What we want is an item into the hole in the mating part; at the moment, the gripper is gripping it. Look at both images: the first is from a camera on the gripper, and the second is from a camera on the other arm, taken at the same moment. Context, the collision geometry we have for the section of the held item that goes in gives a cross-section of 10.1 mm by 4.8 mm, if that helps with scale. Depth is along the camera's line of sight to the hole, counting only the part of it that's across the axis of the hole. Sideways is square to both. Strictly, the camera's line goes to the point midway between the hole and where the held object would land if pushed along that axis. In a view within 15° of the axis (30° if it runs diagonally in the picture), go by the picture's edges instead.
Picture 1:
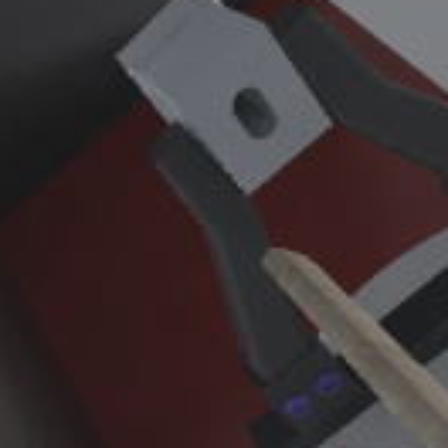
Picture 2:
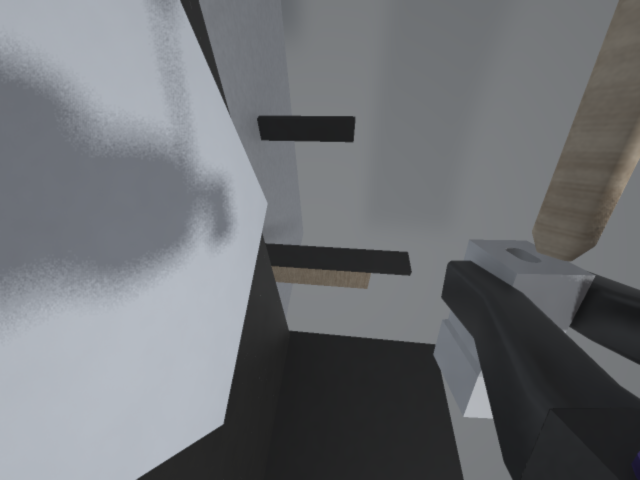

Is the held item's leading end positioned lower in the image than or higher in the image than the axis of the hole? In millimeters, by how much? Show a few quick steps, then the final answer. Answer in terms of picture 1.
Leading end at (280, 256), hole at (254, 113)
Gap along the axis ≈ 10.3 mm
Pushed straight in, it lands at (264, 239)
Its miss has a component of 127.8 px toward the bottom of the picture
Scale that way ≈ 5.06 px/mm
Offset = 127.8 / 5.06 = 25.3 mm
Answer: lower, 25.3 mm

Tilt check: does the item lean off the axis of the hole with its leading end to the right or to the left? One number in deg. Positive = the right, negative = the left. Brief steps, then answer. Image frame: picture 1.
Leading end at (280, 256)
50 mm back along its center line: (388, 369)
If it were straight, that would be at (386, 371)
The difference has a component of 1.5 px to the right
At about 6.41 px/mm, that's 1.5 / 6.41 = 0.2 mm
Its tail end leans asin(0.2 / 50) = 0° that way
Answer: 0

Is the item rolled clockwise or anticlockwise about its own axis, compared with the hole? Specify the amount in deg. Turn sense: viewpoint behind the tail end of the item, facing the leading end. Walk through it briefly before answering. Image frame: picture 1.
Across its leading end, its midline runs from (276, 262) to (283, 249)
Matched to the hole, that would run from (274, 261) to (286, 251)
So it's rolled about 29° anticlockwise
Answer: anticlockwise, 29°
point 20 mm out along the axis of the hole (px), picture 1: (289, 138)
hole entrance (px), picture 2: (522, 254)
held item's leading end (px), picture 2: (553, 255)
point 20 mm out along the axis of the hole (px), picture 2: (546, 190)
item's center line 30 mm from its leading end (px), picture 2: (624, 91)
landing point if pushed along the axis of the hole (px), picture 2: (536, 295)

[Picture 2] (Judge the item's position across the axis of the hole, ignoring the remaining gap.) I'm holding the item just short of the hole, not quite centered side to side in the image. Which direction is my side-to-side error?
Rightward.

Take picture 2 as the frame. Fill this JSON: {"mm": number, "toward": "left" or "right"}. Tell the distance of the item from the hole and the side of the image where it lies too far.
{"mm": 5.8, "toward": "right"}
